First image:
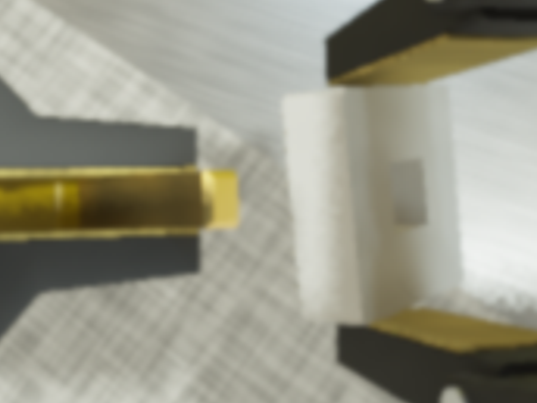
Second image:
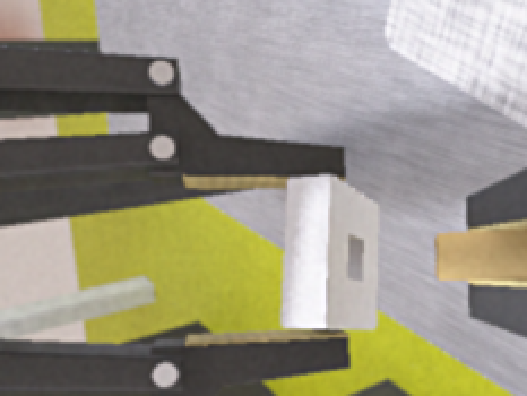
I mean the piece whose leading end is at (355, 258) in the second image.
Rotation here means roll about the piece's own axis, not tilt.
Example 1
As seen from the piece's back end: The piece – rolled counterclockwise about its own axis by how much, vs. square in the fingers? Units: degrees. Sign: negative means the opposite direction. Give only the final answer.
6
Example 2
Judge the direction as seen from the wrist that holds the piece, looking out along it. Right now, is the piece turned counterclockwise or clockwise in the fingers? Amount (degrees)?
counterclockwise, 6°
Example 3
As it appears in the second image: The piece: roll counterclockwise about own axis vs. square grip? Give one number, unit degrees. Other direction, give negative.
-6
